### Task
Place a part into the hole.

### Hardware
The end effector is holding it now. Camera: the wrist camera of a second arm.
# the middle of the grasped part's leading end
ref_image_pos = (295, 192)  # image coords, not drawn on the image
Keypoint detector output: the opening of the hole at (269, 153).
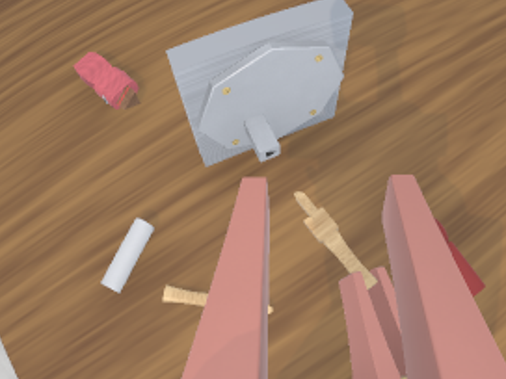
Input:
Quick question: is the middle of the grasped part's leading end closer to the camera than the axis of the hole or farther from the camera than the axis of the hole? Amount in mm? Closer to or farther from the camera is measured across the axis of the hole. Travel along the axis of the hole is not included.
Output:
Hard to tell from this view: somewhere between 1.0 mm closer and 9.0 mm farther. I'd look again from closer, or from another side.
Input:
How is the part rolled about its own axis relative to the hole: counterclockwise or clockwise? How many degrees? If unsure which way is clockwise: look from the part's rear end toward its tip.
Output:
Can't tell exactly from this view: somewhere between 19° clockwise and 54° counterclockwise. I'd look again from closer, or from another side.
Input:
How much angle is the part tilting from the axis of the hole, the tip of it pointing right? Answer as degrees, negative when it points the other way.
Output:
-11
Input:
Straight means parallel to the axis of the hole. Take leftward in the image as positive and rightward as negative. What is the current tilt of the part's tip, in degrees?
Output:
11°
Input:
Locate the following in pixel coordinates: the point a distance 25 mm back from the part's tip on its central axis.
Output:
(325, 230)
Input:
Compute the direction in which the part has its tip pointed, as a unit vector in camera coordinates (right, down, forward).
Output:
[-0.59, -0.76, 0.27]
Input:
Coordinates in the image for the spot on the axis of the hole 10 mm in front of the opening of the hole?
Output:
(277, 169)
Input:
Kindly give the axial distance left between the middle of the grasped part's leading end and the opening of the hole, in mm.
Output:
25.2
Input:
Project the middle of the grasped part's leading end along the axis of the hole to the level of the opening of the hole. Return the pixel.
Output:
(275, 153)
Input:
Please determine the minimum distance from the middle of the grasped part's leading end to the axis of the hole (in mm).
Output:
3.5
